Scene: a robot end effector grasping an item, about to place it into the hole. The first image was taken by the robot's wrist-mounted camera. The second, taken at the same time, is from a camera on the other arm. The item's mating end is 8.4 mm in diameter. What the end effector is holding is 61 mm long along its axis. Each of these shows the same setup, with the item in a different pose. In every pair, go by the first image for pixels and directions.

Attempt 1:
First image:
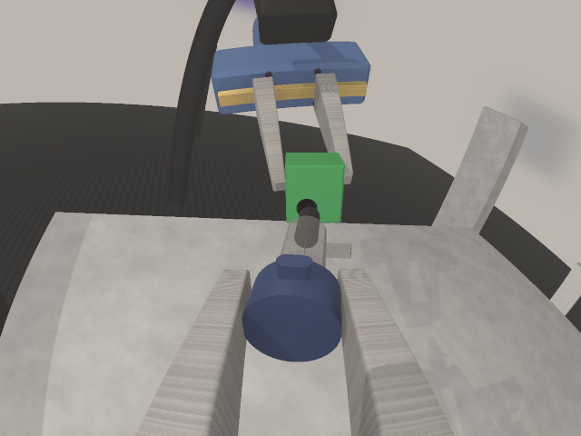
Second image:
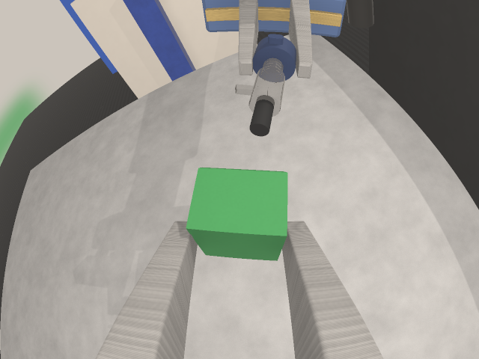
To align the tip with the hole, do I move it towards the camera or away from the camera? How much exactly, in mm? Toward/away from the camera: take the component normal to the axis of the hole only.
10.2 mm away
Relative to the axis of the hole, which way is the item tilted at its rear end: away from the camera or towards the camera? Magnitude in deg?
3° towards
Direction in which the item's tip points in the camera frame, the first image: [0.12, -0.45, 0.89]

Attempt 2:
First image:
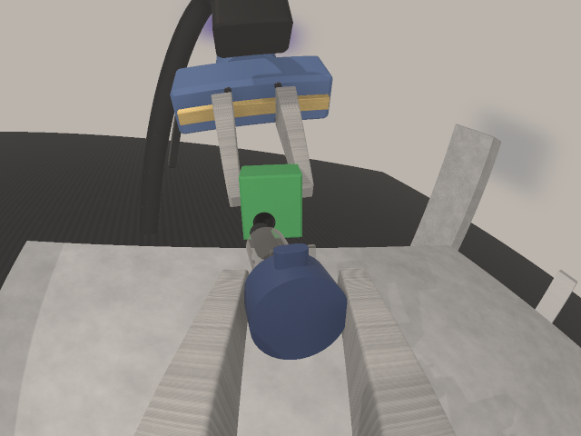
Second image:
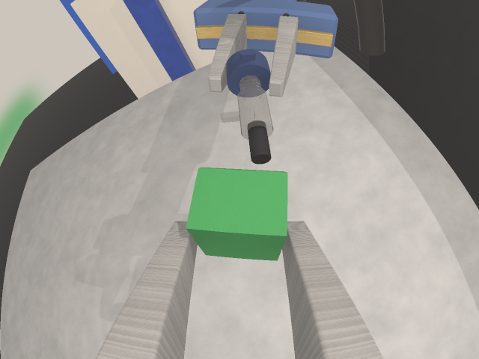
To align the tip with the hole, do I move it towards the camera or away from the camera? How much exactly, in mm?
3.3 mm away
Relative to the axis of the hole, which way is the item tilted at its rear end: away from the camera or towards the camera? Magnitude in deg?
6° towards
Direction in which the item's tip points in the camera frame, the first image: [-0.24, -0.29, 0.92]
